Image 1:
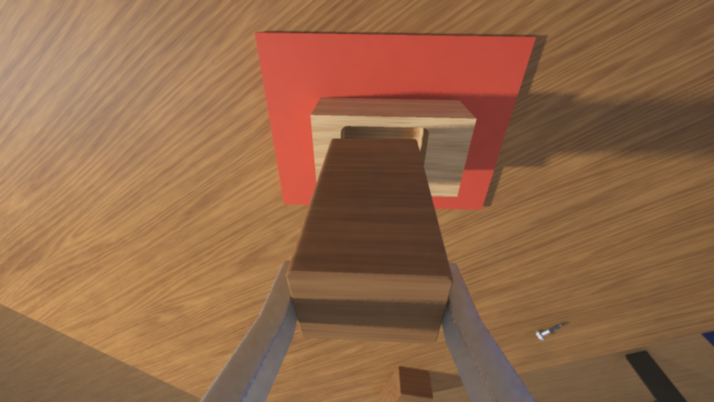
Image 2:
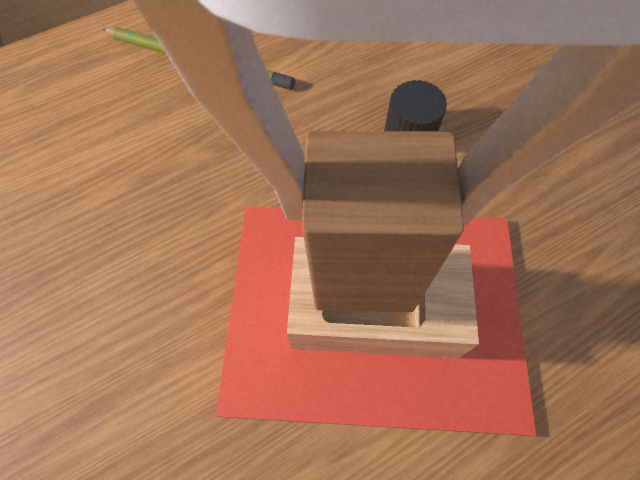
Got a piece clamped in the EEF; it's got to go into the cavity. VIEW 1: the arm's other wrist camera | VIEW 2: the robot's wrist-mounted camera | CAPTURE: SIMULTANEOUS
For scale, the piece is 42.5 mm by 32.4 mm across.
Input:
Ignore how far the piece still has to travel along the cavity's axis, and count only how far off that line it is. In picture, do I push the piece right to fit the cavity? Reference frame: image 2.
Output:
Yes
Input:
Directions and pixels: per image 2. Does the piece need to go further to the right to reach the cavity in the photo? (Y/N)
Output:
Y
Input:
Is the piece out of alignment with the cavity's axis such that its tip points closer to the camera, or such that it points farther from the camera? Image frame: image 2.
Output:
farther
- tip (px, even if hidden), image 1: (373, 167)
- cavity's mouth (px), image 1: (383, 158)
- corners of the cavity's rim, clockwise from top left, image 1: (340, 125), (429, 127), (420, 187), (342, 185)
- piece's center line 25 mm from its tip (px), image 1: (372, 195)
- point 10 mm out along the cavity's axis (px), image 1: (383, 166)
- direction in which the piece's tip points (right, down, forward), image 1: [0.06, -0.59, 0.81]
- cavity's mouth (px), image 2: (373, 286)
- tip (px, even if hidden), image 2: (364, 275)
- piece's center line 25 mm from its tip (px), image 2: (367, 254)
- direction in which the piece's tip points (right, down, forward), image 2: [0.03, 0.40, 0.91]
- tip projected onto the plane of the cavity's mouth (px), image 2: (362, 284)
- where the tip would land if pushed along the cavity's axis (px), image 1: (373, 157)
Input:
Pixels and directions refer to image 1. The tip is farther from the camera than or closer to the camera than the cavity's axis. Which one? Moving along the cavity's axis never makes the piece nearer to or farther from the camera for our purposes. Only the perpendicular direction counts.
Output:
closer
